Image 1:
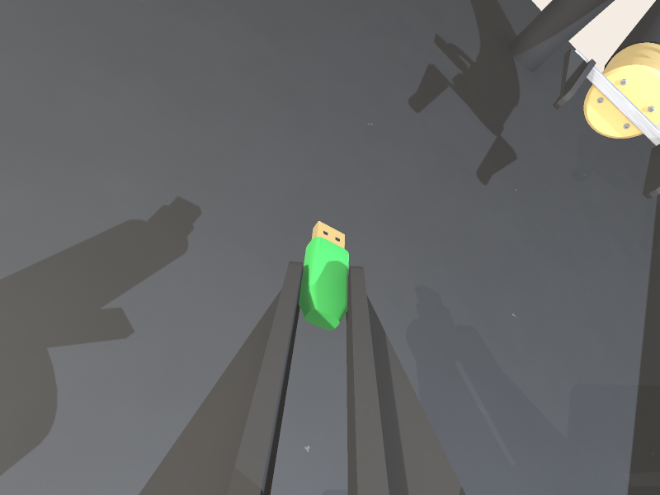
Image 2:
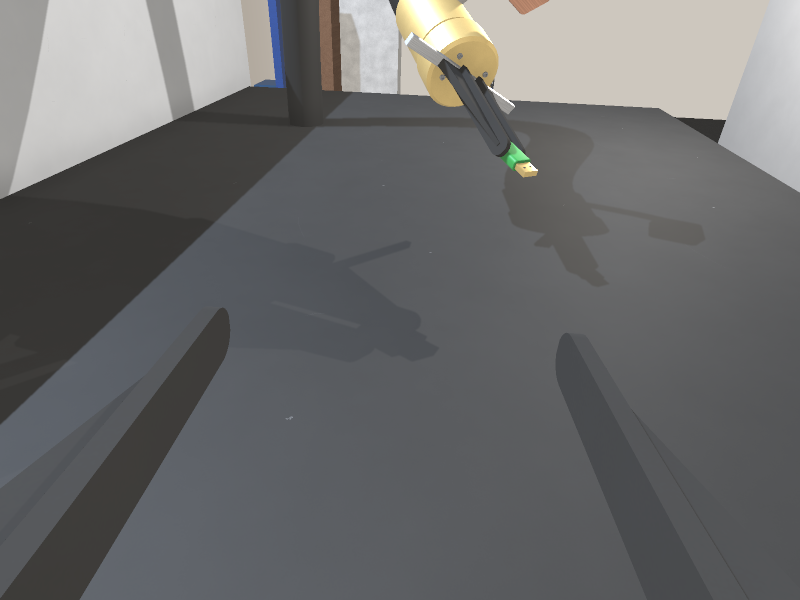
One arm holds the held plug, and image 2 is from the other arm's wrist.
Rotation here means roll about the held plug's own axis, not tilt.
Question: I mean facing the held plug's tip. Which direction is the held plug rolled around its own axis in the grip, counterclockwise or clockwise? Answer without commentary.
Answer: counterclockwise
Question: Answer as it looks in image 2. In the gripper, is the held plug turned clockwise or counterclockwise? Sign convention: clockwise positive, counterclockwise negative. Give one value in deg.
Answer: -28
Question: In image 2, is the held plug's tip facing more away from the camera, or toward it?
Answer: toward
